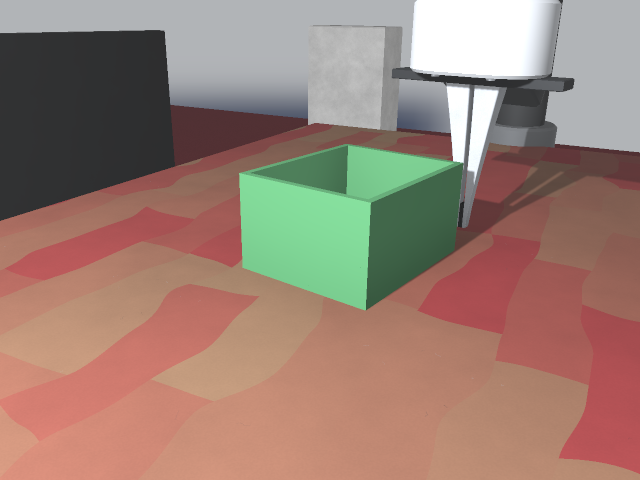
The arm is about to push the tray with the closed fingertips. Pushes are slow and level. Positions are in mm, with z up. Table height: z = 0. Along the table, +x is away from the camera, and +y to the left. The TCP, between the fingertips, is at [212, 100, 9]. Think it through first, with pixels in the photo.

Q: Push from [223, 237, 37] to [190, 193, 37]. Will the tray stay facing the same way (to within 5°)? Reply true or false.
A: Center of mass: [354, 223]
Path: [254, 176] to [321, 191]
The line of the push goes through the center of mass.
That leaves almost no lever to turn it.
Answer: true
